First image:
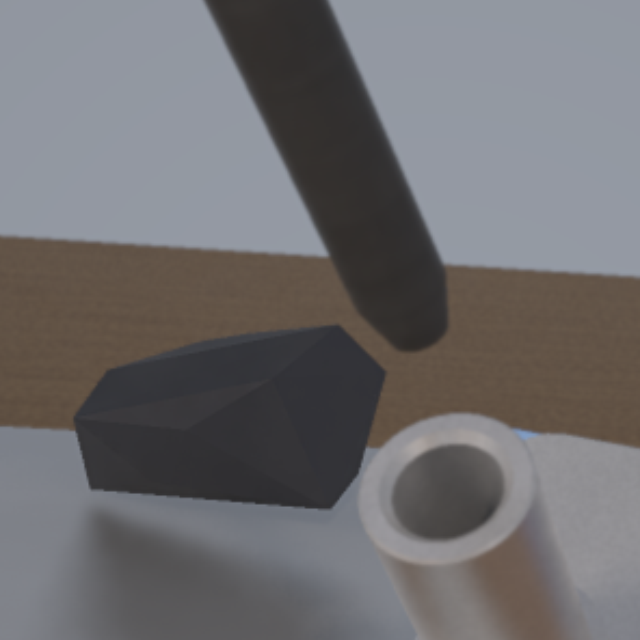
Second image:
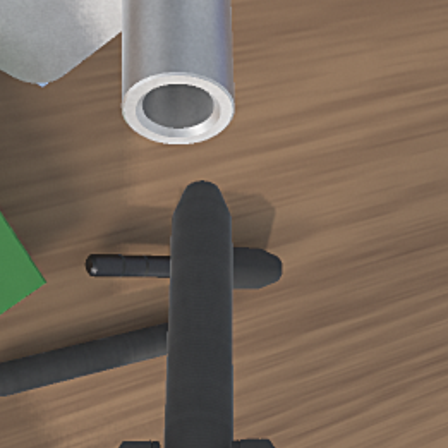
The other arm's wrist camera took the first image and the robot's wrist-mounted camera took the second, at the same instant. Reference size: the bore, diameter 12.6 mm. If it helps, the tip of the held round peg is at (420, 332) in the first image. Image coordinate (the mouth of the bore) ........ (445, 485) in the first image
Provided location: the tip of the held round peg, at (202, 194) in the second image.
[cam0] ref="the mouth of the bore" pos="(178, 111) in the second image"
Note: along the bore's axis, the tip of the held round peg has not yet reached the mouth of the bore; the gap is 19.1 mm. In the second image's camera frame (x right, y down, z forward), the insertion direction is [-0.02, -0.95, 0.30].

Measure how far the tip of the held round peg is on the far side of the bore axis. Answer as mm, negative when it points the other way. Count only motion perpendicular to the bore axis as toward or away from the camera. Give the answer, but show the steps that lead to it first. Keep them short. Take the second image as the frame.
The second image: tip at (202, 194), bore at (178, 111)
The first image: tip at (420, 332), bore at (445, 485)
Let g be the gap along the axis, d the offset away from the second image's camera, and s the offset to the right in the second image
s ≈ 3.8 mm
In the second image it looks 12.8 mm out along the axis: 0.8 g + 0.6 d - 0.01 s = 12.8
In the first image it looks 15.2 mm out along the axis: 0.61 g - 0.79 d + 0.07 s = 15.2
Solving: g = 19.1 mm, d = -4.1 mm
So: -4.1
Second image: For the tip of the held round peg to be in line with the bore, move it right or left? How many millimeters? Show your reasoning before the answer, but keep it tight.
Tip at (202, 194), bore at (178, 111)
Gap along the axis ≈ 19.1 mm
Pushed straight in, it lands at (200, 96)
Its miss has a component of 22.2 px right
Scale that way ≈ 5.8 px/mm
Offset = 22.2 / 5.8 = 3.8 mm
So: left, 3.8 mm
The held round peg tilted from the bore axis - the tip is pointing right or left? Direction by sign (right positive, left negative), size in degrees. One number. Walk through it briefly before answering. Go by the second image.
Tip at (202, 194)
30 mm back along its center line: (200, 341)
If it were straight, that would be at (205, 363)
The difference has a component of 5.8 px left
At about 6.58 px/mm, that's 5.8 / 6.58 = 0.9 mm
Its tail end leans asin(0.9 / 30) = 2° that way, so its tip points right
So: 2
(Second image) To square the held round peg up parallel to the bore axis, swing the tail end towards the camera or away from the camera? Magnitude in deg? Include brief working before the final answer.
If it were straight, the held round peg would be seen about 58° from end-on
It's seen about 45° from end-on
Its tail end leans 58 - 45 = 13° towards the camera, so its tip points away from the camera
So: away, 13 deg
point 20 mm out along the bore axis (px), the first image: (398, 370)
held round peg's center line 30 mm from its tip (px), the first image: (303, 79)
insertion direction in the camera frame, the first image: [0.24, 0.56, 0.80]
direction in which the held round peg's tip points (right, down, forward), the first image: [0.34, 0.69, 0.64]
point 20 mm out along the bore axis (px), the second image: (179, 212)
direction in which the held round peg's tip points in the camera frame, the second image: [0.00, -0.86, 0.51]
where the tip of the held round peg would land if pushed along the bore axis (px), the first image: (462, 442)
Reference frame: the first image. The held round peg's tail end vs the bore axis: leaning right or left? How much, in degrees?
left, 3 deg
